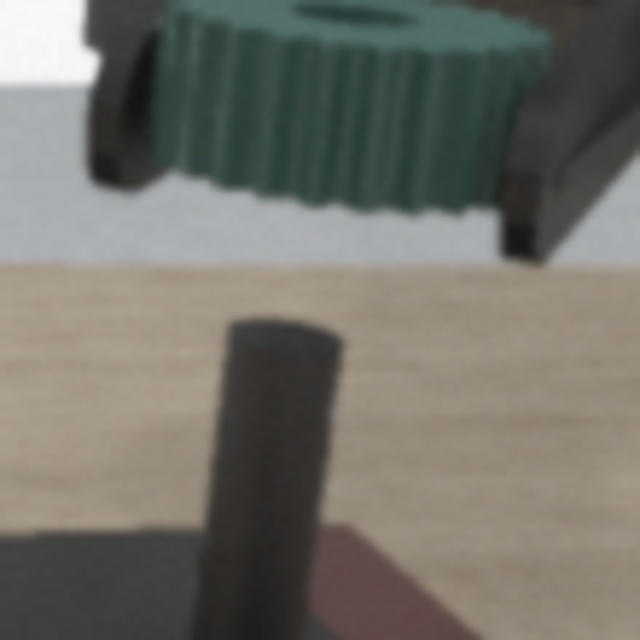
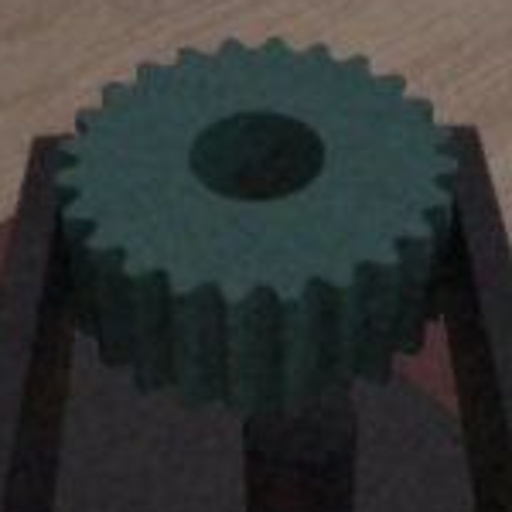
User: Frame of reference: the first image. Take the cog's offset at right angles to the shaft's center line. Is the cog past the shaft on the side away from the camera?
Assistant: No

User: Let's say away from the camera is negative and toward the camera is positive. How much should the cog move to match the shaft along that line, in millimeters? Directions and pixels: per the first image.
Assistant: -5.5 mm

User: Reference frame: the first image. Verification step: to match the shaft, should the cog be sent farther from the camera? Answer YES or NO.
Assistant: YES

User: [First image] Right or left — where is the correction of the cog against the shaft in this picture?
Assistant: Left
